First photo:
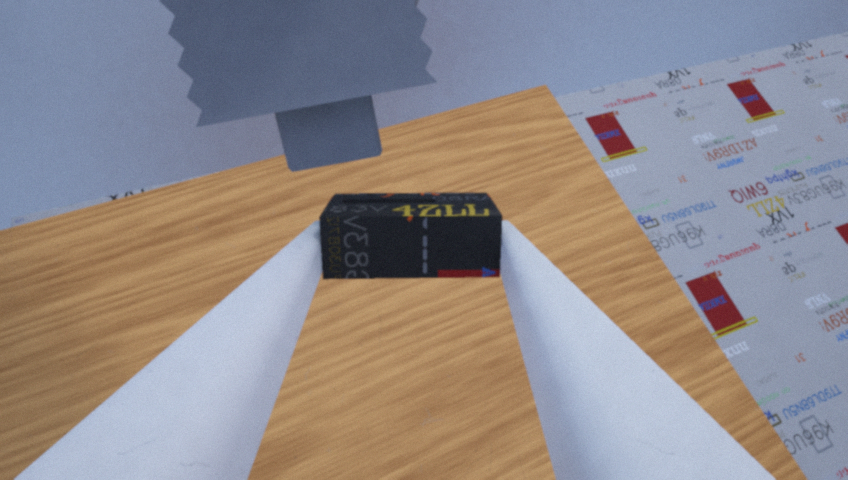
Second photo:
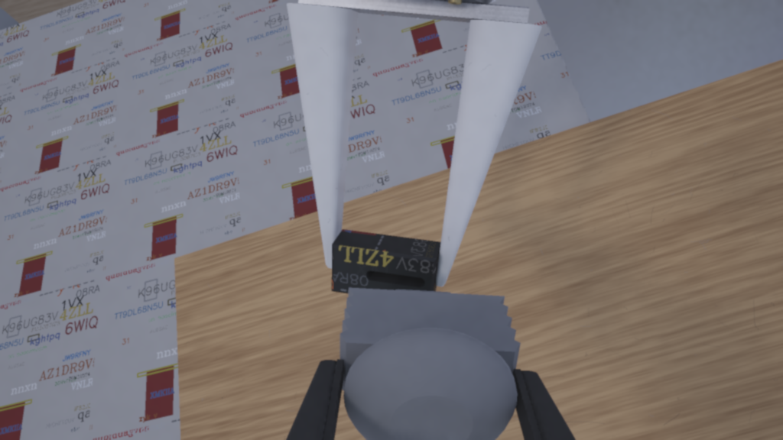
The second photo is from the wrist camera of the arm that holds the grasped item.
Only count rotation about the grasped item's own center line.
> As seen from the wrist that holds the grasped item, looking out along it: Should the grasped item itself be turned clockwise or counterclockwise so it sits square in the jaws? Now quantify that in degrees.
0 degrees
